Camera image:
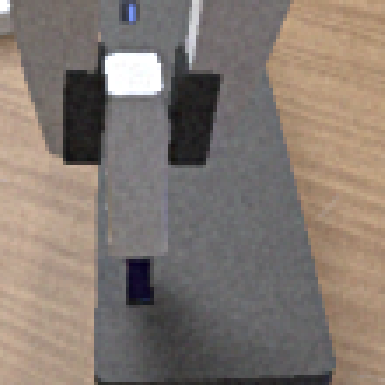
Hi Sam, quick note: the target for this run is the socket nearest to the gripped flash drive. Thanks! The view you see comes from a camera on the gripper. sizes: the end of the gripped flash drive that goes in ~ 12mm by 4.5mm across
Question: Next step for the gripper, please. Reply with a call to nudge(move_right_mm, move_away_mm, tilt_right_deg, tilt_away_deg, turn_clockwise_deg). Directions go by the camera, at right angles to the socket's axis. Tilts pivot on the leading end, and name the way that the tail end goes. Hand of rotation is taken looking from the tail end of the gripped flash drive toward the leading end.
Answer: nudge(0.2, 0.2, 0, -1, 2)
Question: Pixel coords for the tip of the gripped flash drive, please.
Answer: x=137, y=277
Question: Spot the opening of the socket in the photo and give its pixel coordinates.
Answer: x=139, y=280
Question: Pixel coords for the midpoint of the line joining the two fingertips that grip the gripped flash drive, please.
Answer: x=134, y=148
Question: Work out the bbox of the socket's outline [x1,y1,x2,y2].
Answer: [125, 256, 153, 305]
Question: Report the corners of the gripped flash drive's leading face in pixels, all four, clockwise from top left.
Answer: x=124, y=256, x=147, y=255, x=151, y=299, x=127, y=300
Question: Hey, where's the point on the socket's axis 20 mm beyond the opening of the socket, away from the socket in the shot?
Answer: x=138, y=203
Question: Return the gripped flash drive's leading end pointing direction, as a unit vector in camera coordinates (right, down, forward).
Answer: [0.06, 0.79, 0.62]
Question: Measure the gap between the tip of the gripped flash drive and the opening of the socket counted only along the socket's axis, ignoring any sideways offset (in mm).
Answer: 1.1 mm
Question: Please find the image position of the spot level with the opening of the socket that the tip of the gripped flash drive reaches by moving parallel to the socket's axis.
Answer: x=137, y=281
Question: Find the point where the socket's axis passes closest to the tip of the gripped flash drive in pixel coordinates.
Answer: x=139, y=276
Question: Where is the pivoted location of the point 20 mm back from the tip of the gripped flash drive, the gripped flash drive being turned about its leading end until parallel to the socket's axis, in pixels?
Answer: x=136, y=199
